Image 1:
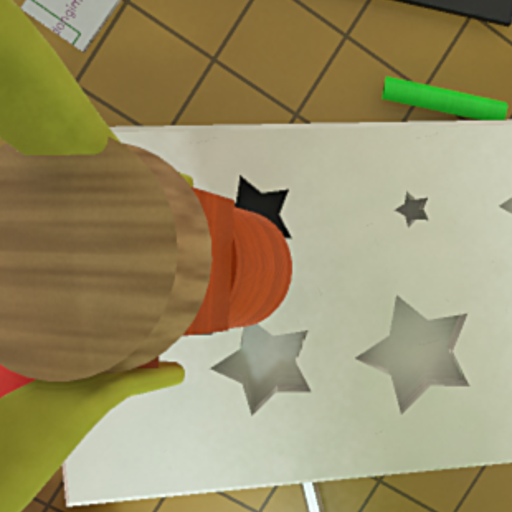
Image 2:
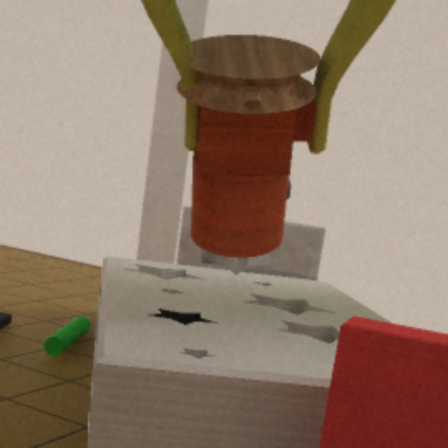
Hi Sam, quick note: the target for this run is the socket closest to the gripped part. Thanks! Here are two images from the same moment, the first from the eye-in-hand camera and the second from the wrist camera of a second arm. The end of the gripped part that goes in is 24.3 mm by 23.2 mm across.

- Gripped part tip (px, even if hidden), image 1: [253, 270]
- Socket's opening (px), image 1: [256, 215]
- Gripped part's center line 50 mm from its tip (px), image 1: [138, 260]
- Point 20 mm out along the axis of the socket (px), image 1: [249, 214]
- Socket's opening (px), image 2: [181, 316]
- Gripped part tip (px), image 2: [234, 258]
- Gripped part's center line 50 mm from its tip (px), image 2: [244, 123]
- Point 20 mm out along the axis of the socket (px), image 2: [188, 262]
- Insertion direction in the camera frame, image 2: [-0.13, 0.97, 0.22]
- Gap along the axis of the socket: 23.3 mm
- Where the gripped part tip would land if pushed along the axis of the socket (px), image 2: [225, 321]
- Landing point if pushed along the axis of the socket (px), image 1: [261, 264]
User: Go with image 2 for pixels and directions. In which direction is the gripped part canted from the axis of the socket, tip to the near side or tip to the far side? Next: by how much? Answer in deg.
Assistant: Far side, 22 degrees
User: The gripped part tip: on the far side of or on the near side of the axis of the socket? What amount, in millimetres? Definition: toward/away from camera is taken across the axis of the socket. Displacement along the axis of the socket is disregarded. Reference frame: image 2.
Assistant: Far side, 2.9 mm
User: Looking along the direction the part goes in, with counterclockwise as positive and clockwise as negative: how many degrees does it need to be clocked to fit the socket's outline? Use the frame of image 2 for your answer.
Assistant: 4°
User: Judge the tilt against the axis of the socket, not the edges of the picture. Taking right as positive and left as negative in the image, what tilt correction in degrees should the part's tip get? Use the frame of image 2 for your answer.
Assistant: -5°
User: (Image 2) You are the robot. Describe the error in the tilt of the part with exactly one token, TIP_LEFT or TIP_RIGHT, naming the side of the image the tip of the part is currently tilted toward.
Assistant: TIP_RIGHT
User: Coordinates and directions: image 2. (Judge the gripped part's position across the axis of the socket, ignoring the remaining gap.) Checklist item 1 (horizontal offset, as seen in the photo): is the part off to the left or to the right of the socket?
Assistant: Right
